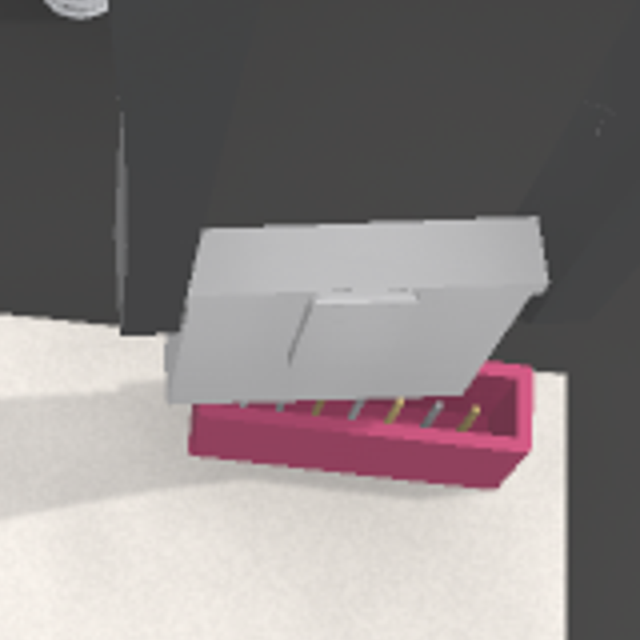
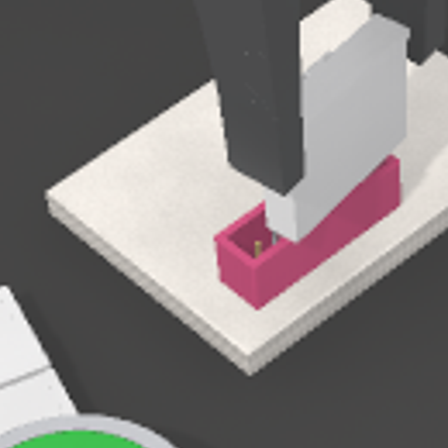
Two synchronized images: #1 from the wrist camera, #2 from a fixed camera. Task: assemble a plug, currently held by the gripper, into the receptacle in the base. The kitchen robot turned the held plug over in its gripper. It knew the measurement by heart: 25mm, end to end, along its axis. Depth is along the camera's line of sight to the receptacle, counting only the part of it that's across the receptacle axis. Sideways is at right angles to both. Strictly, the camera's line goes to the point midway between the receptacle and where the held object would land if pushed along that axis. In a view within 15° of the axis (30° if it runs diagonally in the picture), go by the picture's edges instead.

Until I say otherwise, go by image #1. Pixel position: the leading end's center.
(310, 374)
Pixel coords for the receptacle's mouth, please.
(365, 391)
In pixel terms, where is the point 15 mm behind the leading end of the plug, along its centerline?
(339, 307)
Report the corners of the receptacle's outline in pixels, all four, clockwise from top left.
(219, 346), (517, 378), (517, 437), (214, 404)
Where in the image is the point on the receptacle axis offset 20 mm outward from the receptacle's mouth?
(415, 299)
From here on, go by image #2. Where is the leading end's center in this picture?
(338, 182)
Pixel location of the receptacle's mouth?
(308, 199)
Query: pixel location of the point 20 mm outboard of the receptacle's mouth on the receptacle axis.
(302, 115)
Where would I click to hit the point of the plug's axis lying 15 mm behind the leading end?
(335, 119)
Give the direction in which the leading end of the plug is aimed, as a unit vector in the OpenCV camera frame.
[0.02, 0.55, 0.84]
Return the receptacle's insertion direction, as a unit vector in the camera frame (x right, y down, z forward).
[0.02, 0.54, 0.84]
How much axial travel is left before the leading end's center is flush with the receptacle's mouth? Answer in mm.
0.3 mm
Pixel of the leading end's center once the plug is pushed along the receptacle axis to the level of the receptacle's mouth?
(338, 184)
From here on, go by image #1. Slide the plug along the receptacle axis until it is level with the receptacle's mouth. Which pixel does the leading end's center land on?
(309, 375)
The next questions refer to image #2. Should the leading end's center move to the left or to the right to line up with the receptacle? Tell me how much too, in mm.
left, 5.5 mm
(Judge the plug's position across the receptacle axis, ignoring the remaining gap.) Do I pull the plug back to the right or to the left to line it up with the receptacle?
left
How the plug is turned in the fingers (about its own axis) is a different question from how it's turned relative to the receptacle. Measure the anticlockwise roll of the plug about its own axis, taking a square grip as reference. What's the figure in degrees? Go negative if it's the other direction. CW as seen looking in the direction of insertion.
0
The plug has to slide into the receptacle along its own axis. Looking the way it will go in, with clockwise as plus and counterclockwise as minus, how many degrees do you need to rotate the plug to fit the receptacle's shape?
+9°
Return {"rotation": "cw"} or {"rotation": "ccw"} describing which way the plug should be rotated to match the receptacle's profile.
{"rotation": "cw"}
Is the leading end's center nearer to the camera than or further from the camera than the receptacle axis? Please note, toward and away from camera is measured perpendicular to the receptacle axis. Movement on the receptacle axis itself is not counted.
further
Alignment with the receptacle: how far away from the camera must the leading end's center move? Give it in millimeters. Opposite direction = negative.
-3.3
